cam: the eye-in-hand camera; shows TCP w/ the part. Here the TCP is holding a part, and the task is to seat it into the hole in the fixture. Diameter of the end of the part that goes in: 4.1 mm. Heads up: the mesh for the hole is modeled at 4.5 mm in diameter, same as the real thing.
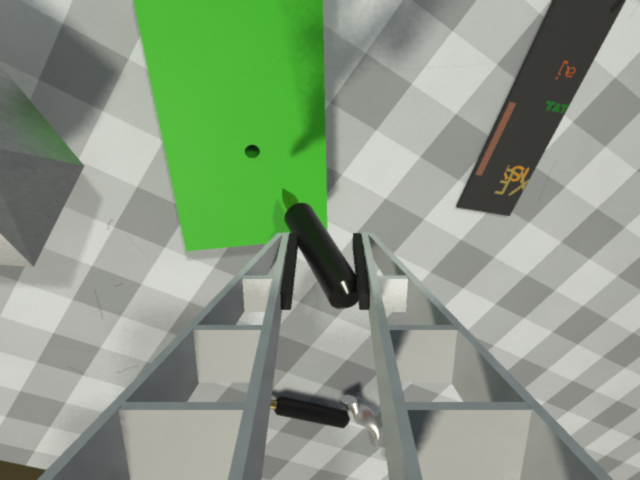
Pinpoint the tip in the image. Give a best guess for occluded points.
(283, 189)
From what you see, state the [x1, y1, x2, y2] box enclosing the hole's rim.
[244, 144, 259, 158]
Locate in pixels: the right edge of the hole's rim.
(259, 150)
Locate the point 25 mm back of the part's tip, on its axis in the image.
(310, 235)
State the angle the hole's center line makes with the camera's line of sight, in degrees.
28
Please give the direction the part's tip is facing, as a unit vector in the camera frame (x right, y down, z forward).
[-0.34, -0.54, 0.77]
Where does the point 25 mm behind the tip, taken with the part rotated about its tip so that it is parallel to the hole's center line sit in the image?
(290, 241)
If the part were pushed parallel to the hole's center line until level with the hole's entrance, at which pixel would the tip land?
(280, 171)
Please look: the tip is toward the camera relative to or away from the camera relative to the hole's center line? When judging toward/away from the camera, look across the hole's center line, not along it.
Away
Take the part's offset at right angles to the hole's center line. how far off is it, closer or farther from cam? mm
farther, 8 mm
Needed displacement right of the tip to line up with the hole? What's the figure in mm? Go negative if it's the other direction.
-8
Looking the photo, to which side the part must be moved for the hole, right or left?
Left
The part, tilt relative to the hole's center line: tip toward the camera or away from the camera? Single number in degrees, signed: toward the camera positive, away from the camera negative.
-1
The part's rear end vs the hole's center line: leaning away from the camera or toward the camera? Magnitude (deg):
1° toward
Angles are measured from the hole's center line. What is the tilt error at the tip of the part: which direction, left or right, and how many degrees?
Left, 12°
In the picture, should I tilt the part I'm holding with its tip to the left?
No
